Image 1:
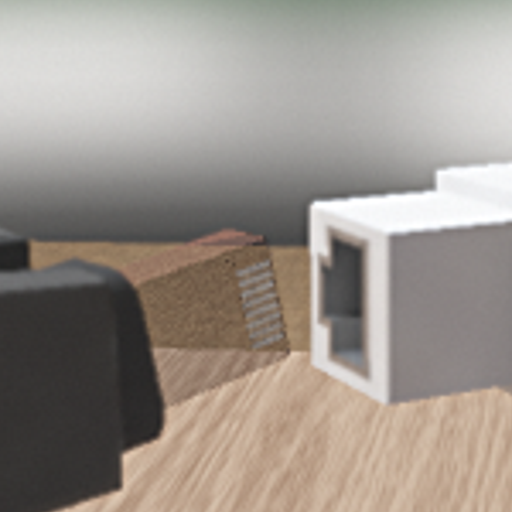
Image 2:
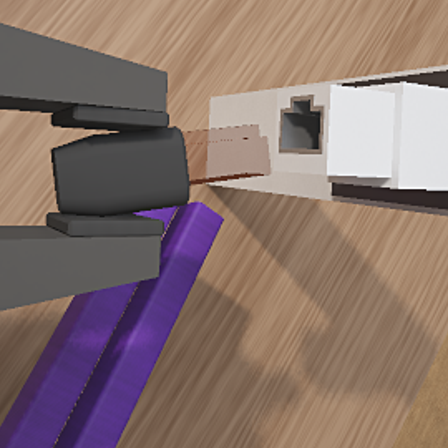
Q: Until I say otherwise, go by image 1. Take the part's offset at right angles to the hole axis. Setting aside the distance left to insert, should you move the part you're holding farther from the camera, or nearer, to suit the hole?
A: Farther

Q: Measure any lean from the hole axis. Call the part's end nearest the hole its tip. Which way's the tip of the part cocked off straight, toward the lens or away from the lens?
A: Away

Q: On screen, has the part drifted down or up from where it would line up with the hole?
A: Up

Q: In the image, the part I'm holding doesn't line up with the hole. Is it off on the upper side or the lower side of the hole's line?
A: upper

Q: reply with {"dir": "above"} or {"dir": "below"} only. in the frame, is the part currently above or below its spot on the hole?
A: {"dir": "above"}

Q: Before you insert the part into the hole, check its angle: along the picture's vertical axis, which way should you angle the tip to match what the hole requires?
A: Down

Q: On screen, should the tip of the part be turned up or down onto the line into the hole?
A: down
